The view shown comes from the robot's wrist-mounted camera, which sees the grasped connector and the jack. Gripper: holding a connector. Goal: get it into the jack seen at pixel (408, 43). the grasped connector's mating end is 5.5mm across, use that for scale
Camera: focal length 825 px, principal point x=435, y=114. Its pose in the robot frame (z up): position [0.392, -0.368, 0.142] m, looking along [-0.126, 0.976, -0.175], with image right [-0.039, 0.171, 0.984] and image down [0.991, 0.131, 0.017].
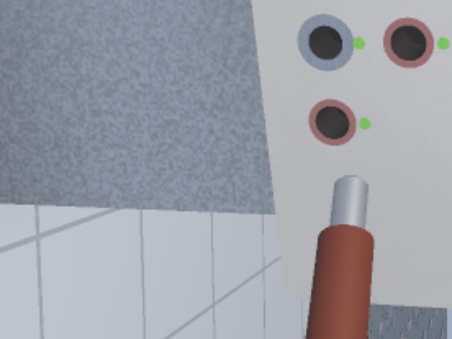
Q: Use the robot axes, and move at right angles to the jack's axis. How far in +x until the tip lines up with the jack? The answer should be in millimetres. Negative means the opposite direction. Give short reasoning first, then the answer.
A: Move right ≈ 7.3 mm, along [0.04, 0.02, 1.00]
Move down in the image ≈ -20.6 mm, along [0.89, 0.45, -0.04]
x: 7.3 × 0.04 + -20.6 × 0.89 = -18.0 mm
Final answer: -18.0
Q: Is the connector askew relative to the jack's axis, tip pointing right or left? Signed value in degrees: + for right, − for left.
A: -8
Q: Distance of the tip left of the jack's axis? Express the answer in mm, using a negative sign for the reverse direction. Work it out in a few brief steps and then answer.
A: Tip at x=351, y=182, jack at x=408, y=43
Gap along the axis ≈ 11.1 mm
Pushed straight in, it lands at x=368, y=156
Its miss has a component of 42.1 px left
Scale that way ≈ 5.79 px/mm
Offset = 42.1 / 5.79 = 7.3 mm
Final answer: +7.3
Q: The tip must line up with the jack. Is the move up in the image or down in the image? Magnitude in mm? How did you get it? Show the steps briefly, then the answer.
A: Tip at x=351, y=182, jack at x=408, y=43
Gap along the axis ≈ 11.1 mm
Pushed straight in, it lands at x=368, y=156
Its miss has a component of 115.8 px down in the image
Scale that way ≈ 5.63 px/mm
Offset = 115.8 / 5.63 = 20.6 mm
Final answer: 20.6 mm up
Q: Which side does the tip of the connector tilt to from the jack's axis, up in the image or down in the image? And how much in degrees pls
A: 29° up
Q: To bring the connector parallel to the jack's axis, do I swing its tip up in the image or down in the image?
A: Down
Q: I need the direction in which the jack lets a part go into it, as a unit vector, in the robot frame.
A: [-0.45, 0.89, 0.00]
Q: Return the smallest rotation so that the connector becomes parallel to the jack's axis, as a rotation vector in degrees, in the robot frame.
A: [6, 3, -30]
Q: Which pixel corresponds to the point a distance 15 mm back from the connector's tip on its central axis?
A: x=343, y=263
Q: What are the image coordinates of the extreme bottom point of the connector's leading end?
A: x=352, y=189
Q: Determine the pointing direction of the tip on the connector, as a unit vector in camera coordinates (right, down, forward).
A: [0.01, -0.75, 0.66]
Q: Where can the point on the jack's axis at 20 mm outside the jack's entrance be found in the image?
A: x=380, y=77
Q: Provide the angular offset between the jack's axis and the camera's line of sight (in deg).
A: 18
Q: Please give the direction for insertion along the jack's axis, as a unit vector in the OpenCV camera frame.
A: [0.17, -0.33, 0.93]
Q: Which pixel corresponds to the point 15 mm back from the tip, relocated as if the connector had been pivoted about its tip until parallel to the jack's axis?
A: x=324, y=224
